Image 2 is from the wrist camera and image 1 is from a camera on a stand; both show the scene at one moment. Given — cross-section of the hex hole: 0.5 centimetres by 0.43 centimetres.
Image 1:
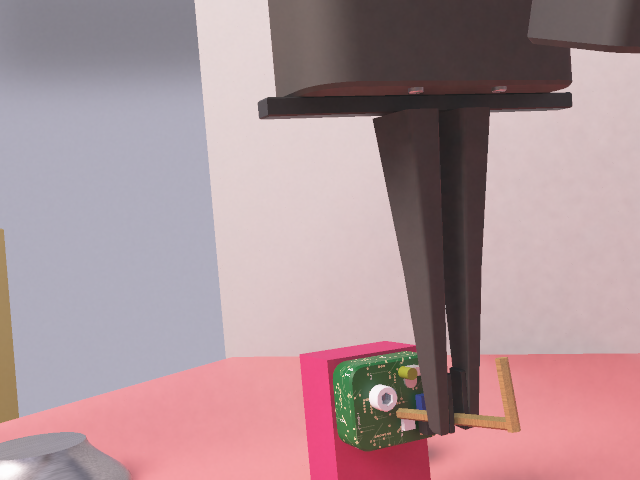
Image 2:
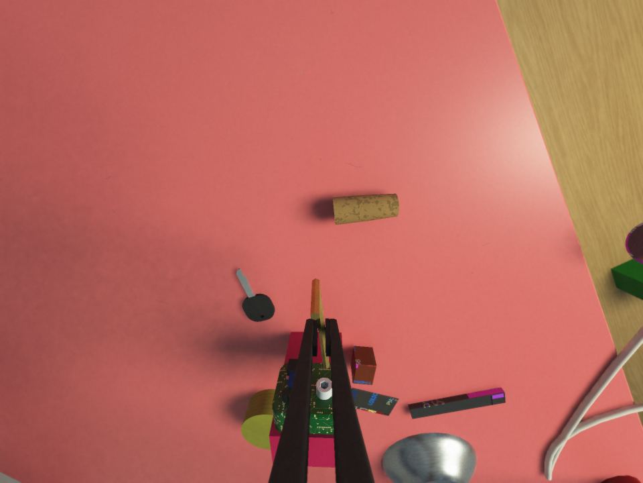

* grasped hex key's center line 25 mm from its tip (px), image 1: (439, 417)
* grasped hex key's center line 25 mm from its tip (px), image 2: (322, 337)
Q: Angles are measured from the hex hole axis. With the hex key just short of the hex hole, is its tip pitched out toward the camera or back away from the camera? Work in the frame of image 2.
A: Back away from the camera
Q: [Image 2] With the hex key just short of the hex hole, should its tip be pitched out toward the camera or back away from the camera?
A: Out toward the camera
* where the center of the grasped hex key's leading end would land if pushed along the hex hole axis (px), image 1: (385, 408)
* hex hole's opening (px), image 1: (387, 399)
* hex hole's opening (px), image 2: (324, 384)
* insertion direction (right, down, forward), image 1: [-0.43, 0.06, 0.90]
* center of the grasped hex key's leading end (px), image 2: (326, 365)
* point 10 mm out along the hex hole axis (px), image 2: (324, 373)
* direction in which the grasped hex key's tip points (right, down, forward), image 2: [0.09, 0.89, 0.44]
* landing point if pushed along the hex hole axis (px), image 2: (326, 379)
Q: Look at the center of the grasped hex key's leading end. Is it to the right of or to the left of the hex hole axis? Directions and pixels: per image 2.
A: right
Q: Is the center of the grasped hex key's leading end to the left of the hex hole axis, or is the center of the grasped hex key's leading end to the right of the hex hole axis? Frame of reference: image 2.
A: right
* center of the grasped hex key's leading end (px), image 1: (399, 413)
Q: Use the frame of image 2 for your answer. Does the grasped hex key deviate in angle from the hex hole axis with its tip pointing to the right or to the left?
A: right
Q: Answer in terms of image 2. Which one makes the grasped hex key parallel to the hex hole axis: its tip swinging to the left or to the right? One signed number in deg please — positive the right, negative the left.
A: -5
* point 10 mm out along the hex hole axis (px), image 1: (399, 402)
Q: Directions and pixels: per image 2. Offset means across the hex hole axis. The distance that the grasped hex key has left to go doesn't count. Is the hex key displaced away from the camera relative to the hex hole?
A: Yes
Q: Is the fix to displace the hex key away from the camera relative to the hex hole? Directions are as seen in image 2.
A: No
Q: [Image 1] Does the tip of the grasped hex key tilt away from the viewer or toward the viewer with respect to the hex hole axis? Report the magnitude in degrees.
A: toward, 3 degrees
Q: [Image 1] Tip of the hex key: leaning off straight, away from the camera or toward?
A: Toward
